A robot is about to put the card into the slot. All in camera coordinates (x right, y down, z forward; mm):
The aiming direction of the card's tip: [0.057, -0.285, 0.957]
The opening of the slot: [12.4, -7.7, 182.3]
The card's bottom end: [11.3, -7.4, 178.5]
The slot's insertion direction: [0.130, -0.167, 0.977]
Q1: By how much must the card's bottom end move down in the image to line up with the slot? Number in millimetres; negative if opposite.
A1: 0
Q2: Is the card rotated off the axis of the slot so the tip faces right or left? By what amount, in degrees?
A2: Left, 4°
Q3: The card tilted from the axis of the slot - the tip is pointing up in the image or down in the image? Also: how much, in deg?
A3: Up, 7°
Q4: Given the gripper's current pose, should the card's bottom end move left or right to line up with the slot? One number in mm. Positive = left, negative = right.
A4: -1
